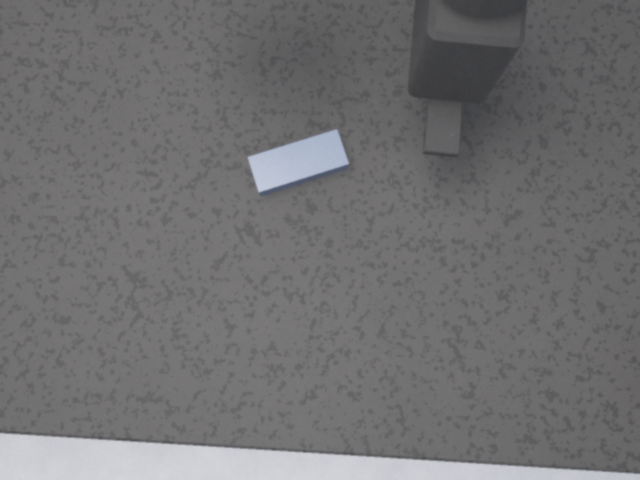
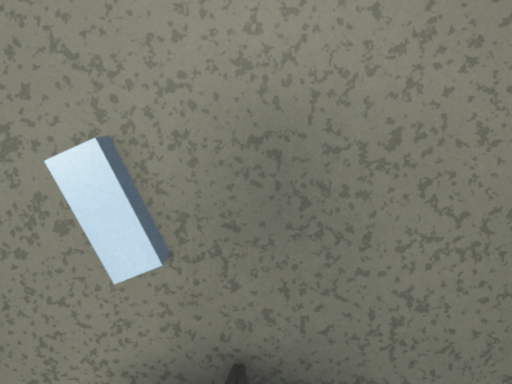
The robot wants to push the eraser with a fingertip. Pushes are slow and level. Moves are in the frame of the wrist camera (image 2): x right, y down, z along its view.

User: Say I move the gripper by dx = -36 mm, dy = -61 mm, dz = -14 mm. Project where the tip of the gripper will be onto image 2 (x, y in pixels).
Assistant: [143, 229]

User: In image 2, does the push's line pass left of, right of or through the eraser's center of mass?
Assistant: Right of it

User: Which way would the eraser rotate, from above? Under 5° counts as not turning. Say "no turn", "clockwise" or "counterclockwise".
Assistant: counterclockwise
